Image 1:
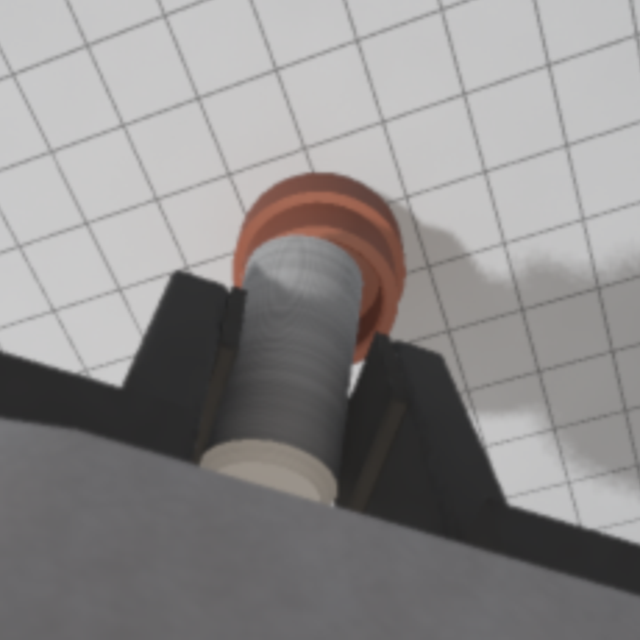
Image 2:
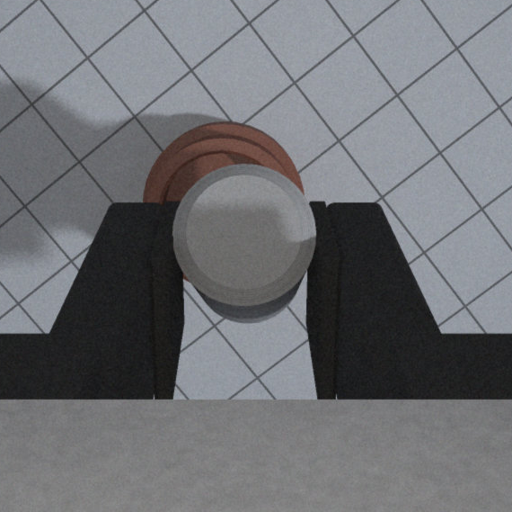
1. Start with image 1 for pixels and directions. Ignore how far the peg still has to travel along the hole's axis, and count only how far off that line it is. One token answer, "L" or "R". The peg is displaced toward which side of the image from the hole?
L

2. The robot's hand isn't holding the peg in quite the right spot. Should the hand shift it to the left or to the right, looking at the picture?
It should shift it to the right.

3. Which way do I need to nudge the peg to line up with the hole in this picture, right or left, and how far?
Right, 2.4 mm

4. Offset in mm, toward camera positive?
9.8 mm

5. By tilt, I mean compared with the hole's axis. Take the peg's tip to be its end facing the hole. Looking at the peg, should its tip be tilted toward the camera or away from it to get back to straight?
away

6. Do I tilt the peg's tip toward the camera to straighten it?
No.

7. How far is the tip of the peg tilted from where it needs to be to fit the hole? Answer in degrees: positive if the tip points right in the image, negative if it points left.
+4.1°

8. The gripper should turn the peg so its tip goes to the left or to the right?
So the tip goes to the left.

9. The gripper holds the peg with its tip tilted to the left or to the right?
The tip is tilted to the right.
